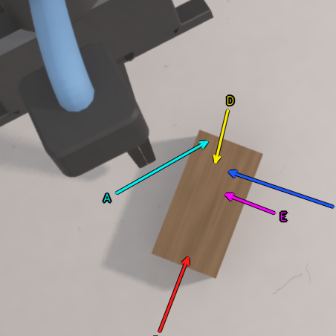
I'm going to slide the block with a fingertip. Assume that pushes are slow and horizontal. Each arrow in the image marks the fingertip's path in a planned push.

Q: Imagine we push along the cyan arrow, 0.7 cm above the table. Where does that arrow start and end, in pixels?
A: From (116, 193) to (206, 142)

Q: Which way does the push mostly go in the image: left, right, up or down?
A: right

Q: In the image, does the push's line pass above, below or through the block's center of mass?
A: Above it

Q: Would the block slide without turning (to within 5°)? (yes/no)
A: no
